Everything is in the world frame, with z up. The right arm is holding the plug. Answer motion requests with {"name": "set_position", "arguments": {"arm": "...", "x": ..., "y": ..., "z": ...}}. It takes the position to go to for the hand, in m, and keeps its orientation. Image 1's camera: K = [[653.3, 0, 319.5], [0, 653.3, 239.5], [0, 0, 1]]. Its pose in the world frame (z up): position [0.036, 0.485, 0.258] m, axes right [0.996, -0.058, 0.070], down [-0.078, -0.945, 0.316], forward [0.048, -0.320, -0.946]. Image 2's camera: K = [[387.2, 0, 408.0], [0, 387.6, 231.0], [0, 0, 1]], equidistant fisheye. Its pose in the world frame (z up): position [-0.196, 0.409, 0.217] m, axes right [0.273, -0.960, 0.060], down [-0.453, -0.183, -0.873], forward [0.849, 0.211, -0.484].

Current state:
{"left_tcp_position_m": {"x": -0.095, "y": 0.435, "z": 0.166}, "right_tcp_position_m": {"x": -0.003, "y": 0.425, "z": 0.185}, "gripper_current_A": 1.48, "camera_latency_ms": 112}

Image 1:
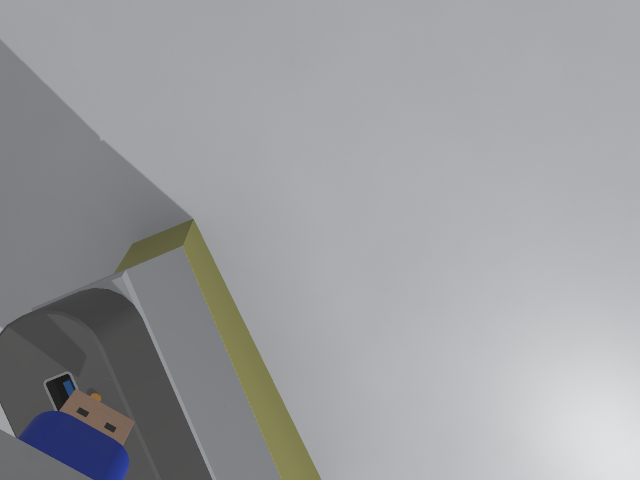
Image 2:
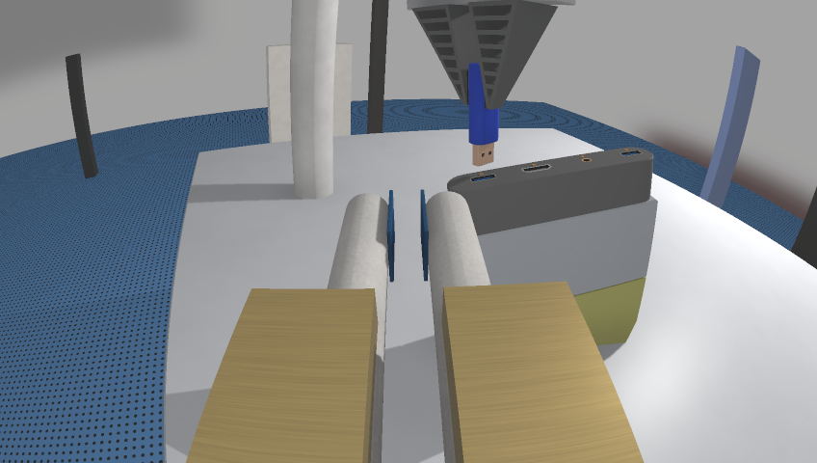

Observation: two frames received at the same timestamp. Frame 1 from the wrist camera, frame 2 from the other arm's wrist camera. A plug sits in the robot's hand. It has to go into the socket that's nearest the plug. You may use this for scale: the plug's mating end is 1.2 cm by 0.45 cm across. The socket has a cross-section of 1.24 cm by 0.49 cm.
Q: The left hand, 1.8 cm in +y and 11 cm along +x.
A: {"name": "set_position", "arguments": {"arm": "left", "x": 0.015, "y": 0.453, "z": 0.166}}

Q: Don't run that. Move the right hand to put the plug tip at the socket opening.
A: {"name": "set_position", "arguments": {"arm": "right", "x": -0.010, "y": 0.423, "z": 0.179}}
